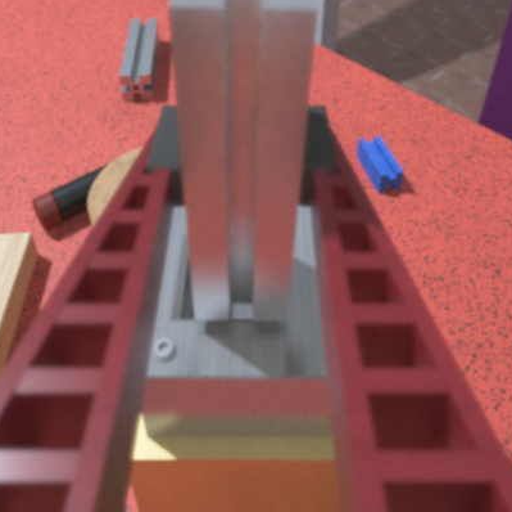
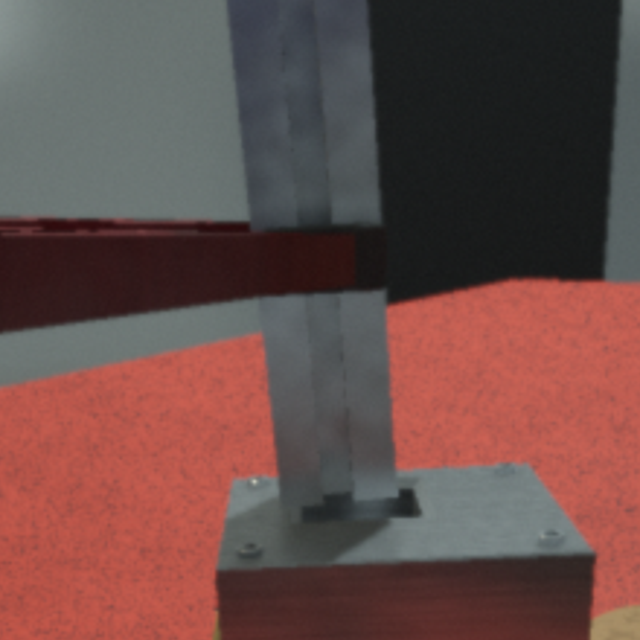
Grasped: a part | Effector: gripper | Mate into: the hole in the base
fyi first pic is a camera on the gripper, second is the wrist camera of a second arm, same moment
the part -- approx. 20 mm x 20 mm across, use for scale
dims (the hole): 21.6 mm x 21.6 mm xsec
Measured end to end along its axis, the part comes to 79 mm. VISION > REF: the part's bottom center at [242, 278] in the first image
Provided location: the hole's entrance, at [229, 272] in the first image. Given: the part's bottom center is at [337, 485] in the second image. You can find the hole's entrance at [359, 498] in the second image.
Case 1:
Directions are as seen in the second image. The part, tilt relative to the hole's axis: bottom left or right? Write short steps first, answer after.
Bottom at [337, 485]
50 mm back along its center line: [311, 190]
If it were straight, that would be at [328, 188]
The difference has a component of 17.0 px left
At about 6.23 px/mm, that's 17.0 / 6.23 = 2.7 mm
Its top leans asin(2.7 / 50) = 3° that way, so its bottom points right
Answer: Right
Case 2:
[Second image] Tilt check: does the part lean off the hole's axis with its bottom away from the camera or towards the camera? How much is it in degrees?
Away, 1 degree
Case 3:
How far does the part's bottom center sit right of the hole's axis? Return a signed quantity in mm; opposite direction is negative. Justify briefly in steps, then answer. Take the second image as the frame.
Bottom at [337, 485], hole at [359, 498]
Gap along the axis ≈ 3.6 mm
Pushed straight in, it lands at [337, 504]
Its miss has a component of 21.8 px left
Scale that way ≈ 5.55 px/mm
Offset = 21.8 / 5.55 = 3.9 mm
Answer: -3.9
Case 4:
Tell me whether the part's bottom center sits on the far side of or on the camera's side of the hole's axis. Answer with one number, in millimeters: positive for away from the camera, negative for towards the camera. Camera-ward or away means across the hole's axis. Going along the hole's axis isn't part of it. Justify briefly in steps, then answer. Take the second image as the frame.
The second image: bottom at [337, 485], hole at [359, 498]
The first image: bottom at [242, 278], hole at [229, 272]
Let g be the gap along the axis, d the offset away from the second image's camera, and s the offset to the right in the second image
s ≈ -3.9 mm
In the second image it looks 2.5 mm out along the axis: 0.96 g + 0.29 d = 2.5
In the first image it looks 2.9 mm across the axis (right is positive): -0.99 d + 0.11 s = 2.9
Solving: g = 3.6 mm, d = -3.4 mm
Answer: -3.4
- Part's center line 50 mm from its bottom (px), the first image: [243, 117]
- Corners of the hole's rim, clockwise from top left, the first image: [189, 235], [273, 236], [275, 314], [179, 314]
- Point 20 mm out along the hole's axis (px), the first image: [227, 216]
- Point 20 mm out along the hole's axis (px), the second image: [357, 389]
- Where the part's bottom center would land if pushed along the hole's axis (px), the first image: [242, 287]
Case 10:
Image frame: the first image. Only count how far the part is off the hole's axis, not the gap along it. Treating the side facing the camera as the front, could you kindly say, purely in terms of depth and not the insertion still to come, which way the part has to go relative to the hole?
Toward the back
